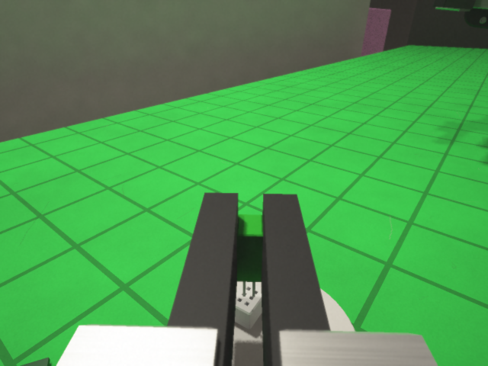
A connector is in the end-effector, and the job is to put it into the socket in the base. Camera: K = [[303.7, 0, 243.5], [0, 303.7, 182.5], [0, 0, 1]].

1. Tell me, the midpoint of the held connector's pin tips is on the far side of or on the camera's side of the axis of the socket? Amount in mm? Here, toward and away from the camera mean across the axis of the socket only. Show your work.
Lower end at (249, 288), socket at (247, 295)
Gap along the axis ≈ 7.8 mm
Pushed straight in, it lands at (248, 307)
Its miss has a component of 11.7 px towards the camera
Scale that way ≈ 2.77 px/mm
Offset = 11.7 / 2.77 = 4.2 mm
So: camera's side, 4.2 mm
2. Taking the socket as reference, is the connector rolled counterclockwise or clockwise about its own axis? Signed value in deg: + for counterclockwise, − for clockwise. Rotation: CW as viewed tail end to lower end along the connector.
31
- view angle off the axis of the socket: 41°
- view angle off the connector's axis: 42°
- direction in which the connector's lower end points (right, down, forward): [0.00, 0.88, 0.48]
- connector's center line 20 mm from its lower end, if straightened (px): (250, 230)
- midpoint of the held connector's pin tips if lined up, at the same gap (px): (248, 276)
